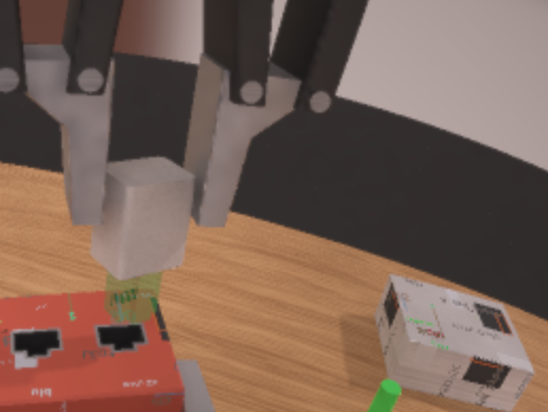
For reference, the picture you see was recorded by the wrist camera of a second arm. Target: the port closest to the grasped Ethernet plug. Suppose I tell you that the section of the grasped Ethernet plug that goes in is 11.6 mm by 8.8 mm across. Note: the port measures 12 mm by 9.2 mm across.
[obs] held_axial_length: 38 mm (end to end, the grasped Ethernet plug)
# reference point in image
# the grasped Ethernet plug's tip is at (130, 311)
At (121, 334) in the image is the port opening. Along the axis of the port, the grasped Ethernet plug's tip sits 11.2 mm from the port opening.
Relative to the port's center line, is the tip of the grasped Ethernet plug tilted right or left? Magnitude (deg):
Left, 1°
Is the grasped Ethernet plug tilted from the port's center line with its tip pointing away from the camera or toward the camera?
Toward
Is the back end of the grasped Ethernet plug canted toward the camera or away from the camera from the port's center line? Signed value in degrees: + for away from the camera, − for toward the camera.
+6
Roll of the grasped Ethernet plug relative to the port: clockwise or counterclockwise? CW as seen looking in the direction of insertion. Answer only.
Counterclockwise
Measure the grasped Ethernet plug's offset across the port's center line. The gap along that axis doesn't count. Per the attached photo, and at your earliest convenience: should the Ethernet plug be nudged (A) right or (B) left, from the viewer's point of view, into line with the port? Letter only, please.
B
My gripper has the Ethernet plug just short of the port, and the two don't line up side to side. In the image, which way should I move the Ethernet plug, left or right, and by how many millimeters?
Left, 1.7 mm
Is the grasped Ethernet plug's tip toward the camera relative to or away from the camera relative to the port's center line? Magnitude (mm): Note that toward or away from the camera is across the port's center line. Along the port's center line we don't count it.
Toward, 2.8 mm
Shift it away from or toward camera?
Away
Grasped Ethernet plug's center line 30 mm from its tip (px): (143, 203)
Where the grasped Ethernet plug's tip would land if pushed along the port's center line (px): (126, 342)
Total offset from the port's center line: 3.3 mm
